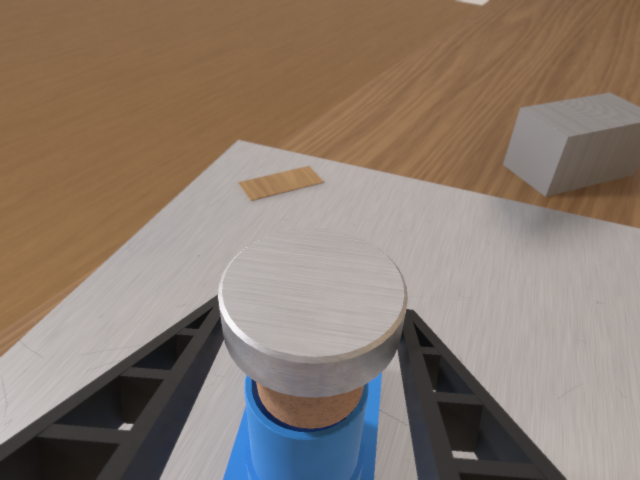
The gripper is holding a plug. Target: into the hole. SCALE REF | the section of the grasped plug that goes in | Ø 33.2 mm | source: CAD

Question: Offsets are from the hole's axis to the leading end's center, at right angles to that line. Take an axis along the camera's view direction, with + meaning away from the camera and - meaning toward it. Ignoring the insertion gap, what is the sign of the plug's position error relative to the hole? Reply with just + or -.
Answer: -
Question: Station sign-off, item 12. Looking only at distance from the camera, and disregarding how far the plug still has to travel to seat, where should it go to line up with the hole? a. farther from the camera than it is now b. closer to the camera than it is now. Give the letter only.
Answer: a
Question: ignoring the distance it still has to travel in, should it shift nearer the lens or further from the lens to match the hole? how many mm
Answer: further from the lens, 2.5 mm
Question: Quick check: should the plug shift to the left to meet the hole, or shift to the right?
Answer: It should shift to the left.
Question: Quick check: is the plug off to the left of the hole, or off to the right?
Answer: It's off to the right.
